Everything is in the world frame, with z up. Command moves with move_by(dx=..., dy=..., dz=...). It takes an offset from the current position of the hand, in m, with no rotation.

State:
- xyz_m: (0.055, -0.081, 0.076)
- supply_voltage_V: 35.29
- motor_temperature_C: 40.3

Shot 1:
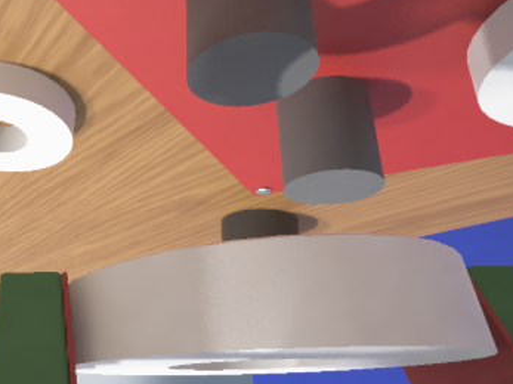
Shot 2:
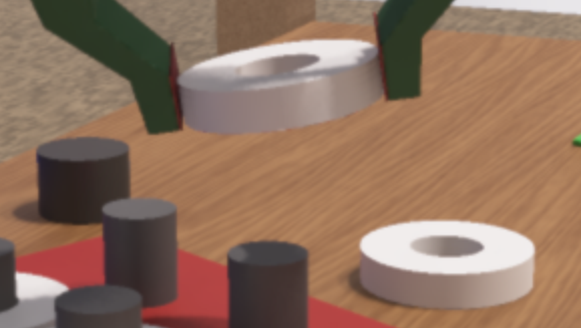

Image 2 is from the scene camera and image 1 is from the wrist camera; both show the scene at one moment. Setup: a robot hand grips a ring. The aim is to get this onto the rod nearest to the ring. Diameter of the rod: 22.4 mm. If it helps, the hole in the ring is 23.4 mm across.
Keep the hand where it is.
move_by(dx=0.000, dy=0.000, dz=0.000)
